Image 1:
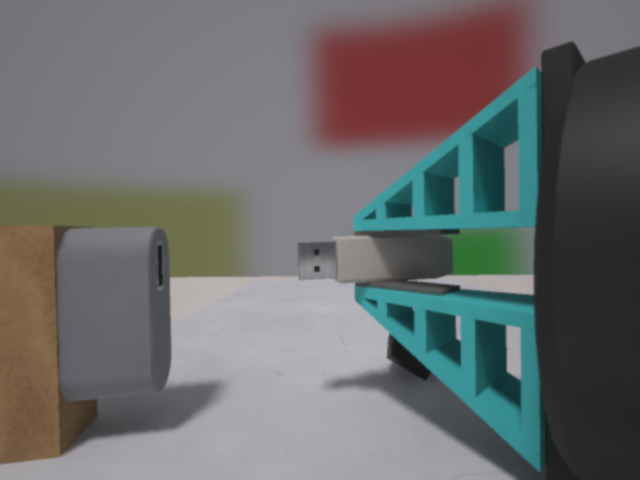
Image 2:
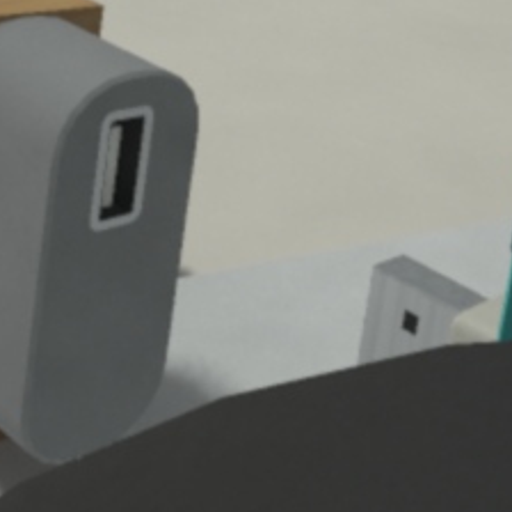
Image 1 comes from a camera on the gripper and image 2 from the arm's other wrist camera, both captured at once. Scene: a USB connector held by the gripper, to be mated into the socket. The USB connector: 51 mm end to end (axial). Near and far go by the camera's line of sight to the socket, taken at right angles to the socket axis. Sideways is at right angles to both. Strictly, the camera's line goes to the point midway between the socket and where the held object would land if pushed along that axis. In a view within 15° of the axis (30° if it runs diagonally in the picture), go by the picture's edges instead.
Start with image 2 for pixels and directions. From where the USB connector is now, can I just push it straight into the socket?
Yes. It's lined up and straight, so slide it straight in.
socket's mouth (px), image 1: [160, 265]
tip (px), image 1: [298, 260]
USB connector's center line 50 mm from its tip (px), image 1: [443, 255]
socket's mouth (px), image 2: [121, 168]
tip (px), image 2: [377, 316]
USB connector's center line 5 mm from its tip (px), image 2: [416, 338]
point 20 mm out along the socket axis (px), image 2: [235, 233]
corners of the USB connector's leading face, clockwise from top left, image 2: [371, 264], [403, 252], [384, 365], [352, 381]
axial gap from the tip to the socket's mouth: 40.9 mm
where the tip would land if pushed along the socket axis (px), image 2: [121, 168]
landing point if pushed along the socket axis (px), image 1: [160, 265]
